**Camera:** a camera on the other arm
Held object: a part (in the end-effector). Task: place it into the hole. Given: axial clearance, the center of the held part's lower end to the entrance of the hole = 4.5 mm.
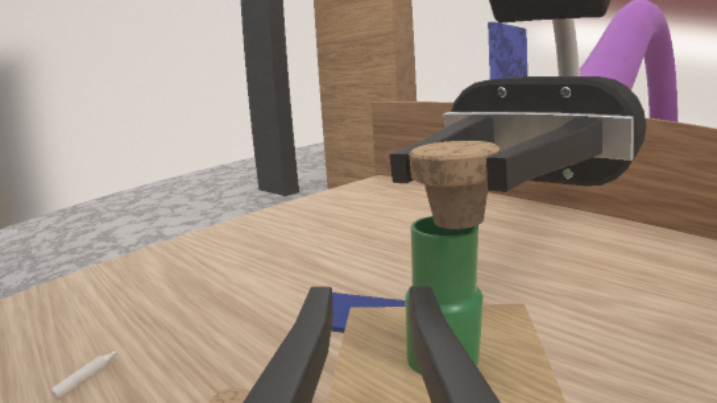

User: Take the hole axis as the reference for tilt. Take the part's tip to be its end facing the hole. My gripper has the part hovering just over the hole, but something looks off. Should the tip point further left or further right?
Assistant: Further left.
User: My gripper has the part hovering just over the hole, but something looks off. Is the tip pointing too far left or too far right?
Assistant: Too far right.
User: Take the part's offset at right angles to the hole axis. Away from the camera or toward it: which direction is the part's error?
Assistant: Toward the camera.
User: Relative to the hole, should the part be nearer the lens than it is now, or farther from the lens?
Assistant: Farther
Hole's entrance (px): (444, 225)
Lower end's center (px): (459, 220)
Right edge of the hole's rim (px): (474, 225)
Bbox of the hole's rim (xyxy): [414, 215, 474, 235]
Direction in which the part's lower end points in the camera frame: [0.12, 0.92, 0.37]
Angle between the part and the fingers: 90 deg
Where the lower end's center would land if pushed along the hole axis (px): (458, 232)
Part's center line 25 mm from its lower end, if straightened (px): (458, 150)
